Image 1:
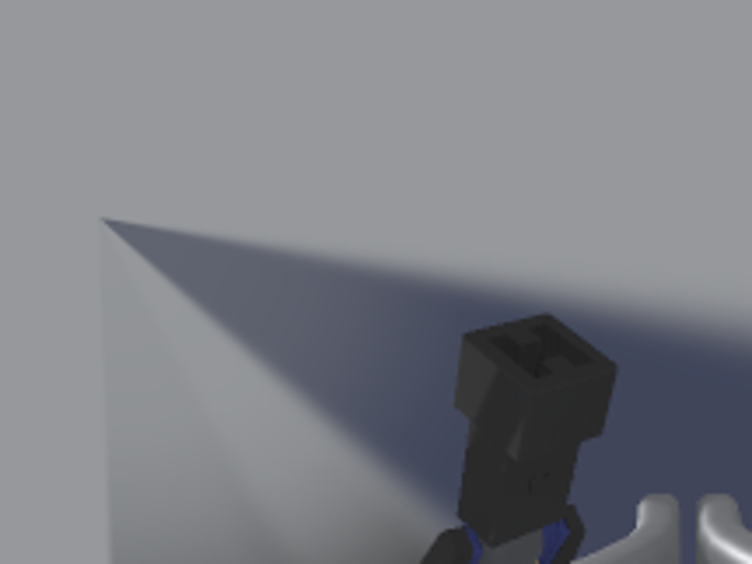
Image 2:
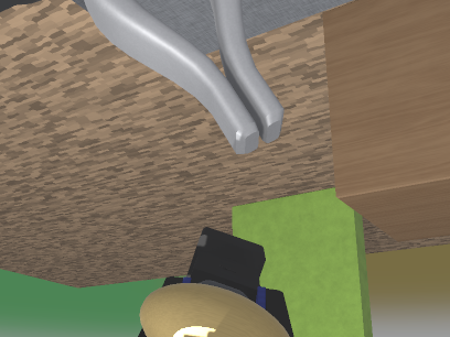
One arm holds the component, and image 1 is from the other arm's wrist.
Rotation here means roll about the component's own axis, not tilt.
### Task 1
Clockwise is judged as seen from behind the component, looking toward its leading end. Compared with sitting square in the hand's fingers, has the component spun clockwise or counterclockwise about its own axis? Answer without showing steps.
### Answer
clockwise
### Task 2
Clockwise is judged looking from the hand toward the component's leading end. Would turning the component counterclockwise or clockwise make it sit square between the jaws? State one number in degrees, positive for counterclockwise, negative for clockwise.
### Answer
+13
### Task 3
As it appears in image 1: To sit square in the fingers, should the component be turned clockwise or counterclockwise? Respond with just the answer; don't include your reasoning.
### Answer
clockwise
